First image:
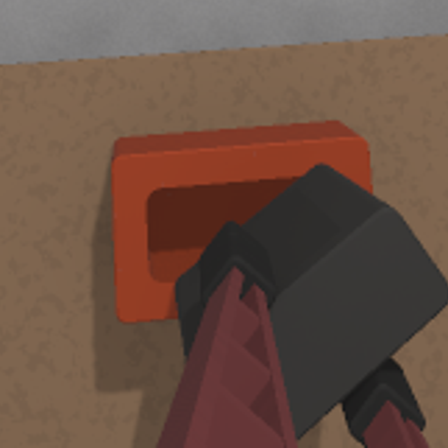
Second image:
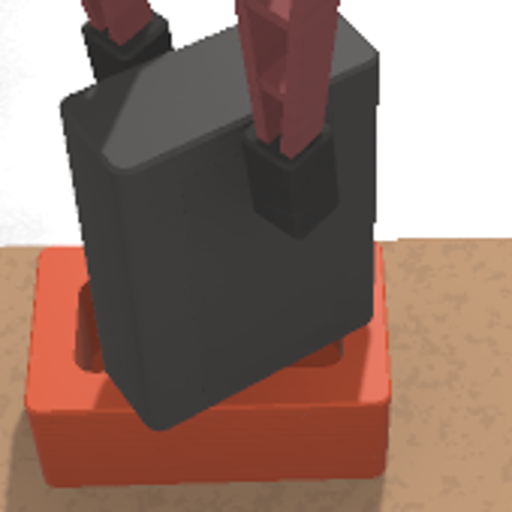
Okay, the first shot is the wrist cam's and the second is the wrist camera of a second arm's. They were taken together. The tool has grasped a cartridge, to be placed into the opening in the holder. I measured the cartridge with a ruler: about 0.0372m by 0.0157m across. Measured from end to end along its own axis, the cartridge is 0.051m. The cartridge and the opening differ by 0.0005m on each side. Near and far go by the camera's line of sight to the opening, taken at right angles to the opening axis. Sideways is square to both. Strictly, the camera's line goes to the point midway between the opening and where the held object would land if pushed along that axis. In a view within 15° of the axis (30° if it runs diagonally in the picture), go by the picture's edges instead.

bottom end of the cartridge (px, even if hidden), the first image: [272, 255]
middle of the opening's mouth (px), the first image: [246, 227]
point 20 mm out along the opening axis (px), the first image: [261, 259]
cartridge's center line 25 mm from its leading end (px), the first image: [293, 289]
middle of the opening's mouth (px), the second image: [210, 321]
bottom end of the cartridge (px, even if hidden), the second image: [241, 341]
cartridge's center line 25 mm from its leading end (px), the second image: [232, 222]
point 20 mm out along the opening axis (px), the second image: [202, 235]
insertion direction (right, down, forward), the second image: [-0.05, 0.60, 0.79]
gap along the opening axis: 1.7 mm
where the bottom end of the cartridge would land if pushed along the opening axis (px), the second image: [241, 348]
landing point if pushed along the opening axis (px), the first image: [270, 252]
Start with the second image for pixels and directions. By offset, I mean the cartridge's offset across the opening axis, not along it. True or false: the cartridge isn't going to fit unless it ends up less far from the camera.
False
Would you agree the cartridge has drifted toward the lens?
Yes
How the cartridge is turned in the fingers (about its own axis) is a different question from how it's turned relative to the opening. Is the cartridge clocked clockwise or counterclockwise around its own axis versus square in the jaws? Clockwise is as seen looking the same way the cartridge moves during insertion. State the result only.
clockwise
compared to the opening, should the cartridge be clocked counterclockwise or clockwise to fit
clockwise
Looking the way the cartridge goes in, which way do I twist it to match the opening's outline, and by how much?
Clockwise, 32°
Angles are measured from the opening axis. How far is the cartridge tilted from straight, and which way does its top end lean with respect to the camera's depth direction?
4 degrees, top end away from the camera
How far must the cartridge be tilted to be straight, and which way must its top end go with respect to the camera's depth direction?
4 degrees, top end toward the camera
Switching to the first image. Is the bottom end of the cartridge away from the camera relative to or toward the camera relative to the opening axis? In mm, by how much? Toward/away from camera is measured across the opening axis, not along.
away, 6.3 mm
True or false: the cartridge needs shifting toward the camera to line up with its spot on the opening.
True
